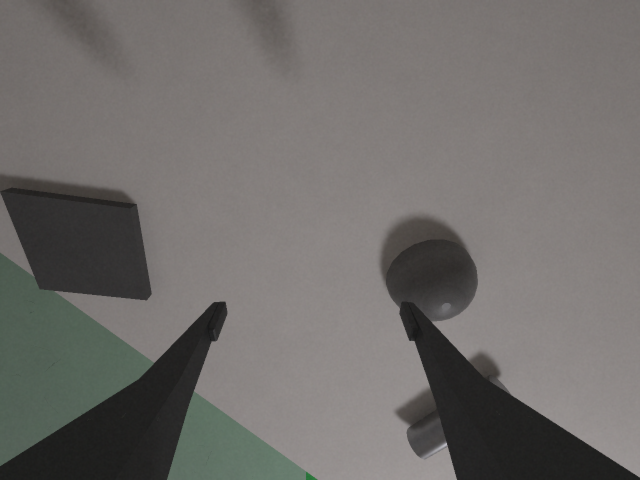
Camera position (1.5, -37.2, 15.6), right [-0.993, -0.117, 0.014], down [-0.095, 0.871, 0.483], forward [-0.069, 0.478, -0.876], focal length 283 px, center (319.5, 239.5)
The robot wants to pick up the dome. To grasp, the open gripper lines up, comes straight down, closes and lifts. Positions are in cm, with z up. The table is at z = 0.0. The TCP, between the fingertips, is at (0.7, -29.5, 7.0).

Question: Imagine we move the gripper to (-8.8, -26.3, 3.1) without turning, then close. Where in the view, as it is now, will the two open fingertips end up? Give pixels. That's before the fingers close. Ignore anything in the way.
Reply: (408, 314) and (523, 314)

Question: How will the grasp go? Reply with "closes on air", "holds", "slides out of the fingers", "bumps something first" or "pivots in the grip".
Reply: closes on air
